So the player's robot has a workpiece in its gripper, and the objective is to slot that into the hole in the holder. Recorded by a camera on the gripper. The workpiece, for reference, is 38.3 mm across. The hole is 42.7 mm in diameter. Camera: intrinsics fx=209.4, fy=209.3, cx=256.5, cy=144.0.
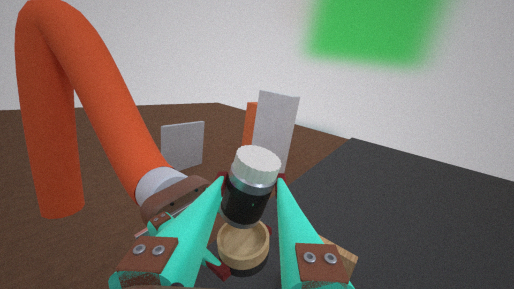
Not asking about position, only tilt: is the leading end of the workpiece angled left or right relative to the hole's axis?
Left

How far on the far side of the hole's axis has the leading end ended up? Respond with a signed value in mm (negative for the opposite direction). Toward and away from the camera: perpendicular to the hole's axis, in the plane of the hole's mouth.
6.7

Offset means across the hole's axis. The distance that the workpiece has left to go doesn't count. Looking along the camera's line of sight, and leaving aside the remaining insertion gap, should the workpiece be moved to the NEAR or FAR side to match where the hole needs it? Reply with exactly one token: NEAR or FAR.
NEAR

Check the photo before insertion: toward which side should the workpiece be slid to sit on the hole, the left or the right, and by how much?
The right, 2.2 mm

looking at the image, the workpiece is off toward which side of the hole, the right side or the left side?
the left side

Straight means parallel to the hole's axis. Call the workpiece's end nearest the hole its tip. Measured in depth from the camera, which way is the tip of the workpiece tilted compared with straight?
Away from the camera

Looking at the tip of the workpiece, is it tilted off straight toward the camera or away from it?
Away
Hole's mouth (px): (243, 235)
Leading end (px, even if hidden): (239, 212)
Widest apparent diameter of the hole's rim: 46 px
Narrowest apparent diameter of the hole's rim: 38 px
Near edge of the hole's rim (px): (244, 256)
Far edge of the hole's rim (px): (242, 218)
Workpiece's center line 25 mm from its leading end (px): (247, 192)
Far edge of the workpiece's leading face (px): (239, 199)
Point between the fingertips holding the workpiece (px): (251, 176)
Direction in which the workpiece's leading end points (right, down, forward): [-0.28, 0.85, 0.45]
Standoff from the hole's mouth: 21.7 mm
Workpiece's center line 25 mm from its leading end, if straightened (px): (238, 191)
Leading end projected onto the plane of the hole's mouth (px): (240, 229)
